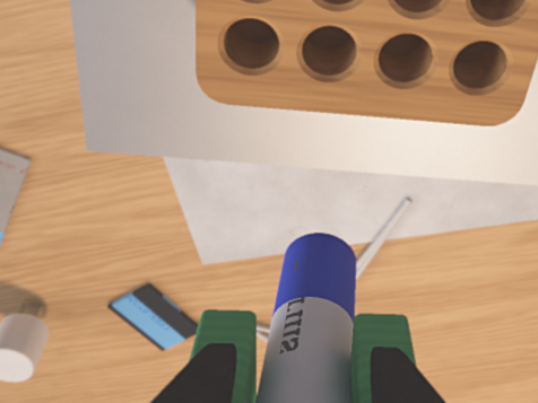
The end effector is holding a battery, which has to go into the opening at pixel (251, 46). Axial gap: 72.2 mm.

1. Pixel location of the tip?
[320, 260]
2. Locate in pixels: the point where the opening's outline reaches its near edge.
[252, 20]
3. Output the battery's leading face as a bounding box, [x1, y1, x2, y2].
[284, 231, 356, 289]
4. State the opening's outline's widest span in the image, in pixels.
57
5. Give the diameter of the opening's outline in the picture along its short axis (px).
50
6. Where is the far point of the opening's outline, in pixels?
[249, 70]
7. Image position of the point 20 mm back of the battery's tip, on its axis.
[311, 336]
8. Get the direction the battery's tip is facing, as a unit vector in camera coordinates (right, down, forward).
[0.05, -0.46, 0.89]
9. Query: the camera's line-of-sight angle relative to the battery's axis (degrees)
39
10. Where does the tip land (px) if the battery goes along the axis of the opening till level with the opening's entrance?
[319, 83]
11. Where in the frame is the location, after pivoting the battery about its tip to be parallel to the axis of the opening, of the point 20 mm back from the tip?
[321, 344]
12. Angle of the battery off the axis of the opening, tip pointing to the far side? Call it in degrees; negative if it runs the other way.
+5
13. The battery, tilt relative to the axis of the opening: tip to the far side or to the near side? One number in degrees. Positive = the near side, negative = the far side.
-5
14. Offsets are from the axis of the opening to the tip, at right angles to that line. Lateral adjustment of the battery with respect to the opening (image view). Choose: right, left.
Left
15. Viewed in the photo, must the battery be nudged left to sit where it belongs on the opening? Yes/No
Yes
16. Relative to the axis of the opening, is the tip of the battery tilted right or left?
right
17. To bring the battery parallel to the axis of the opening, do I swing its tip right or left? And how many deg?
5° left
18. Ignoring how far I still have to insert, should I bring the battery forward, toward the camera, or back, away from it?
I should bring it forward.
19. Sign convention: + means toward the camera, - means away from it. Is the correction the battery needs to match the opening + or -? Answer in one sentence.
The correction is +.
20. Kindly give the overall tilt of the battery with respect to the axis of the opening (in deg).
7
